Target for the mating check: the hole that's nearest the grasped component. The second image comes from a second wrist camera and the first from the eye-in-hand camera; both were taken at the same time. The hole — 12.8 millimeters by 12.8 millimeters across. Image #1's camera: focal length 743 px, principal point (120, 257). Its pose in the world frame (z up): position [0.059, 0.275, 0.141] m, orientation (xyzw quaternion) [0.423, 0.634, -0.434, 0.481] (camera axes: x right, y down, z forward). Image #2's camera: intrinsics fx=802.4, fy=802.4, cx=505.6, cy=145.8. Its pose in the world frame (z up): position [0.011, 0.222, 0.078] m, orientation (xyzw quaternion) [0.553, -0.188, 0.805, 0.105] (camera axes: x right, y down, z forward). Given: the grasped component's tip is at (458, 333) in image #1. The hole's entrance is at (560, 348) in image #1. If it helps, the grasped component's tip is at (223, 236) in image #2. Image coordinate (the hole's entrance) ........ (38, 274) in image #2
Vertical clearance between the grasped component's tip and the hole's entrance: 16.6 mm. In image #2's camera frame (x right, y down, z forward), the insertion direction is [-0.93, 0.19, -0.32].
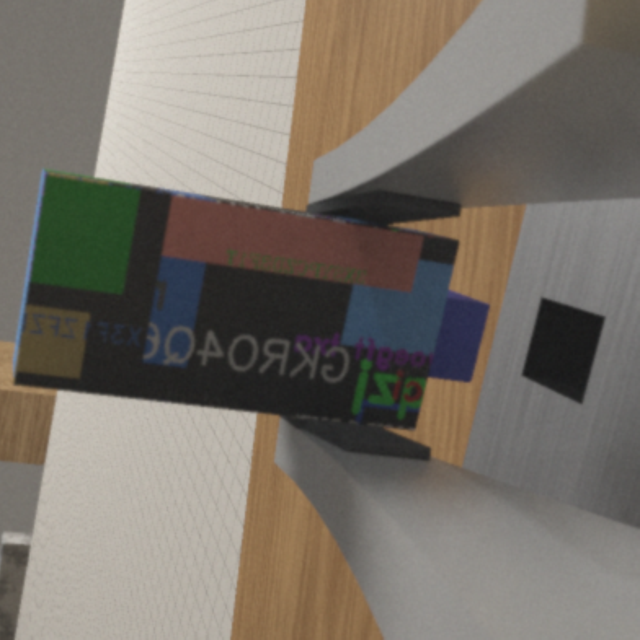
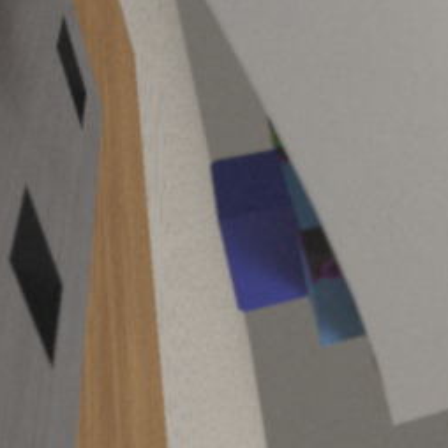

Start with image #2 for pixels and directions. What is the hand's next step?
It's lined up and straight, so push it straight in.
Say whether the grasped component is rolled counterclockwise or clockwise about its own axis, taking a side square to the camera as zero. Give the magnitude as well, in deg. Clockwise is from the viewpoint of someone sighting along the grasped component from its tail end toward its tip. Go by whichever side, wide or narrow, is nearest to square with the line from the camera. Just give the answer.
34° counterclockwise
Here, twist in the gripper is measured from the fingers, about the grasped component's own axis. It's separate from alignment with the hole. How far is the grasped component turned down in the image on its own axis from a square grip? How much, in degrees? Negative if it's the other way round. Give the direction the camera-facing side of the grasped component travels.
-10
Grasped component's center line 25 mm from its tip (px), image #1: (294, 310)
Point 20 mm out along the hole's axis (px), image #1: (436, 330)
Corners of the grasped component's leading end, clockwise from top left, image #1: (445, 289), (490, 305), (471, 380), (429, 357)
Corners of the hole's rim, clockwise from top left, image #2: (25, 182), (63, 285), (52, 370), (8, 260)
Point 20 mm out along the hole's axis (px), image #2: (258, 227)
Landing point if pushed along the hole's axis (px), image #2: (39, 275)
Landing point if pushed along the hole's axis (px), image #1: (560, 347)
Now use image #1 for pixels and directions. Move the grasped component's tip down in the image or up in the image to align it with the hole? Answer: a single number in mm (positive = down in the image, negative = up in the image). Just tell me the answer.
0
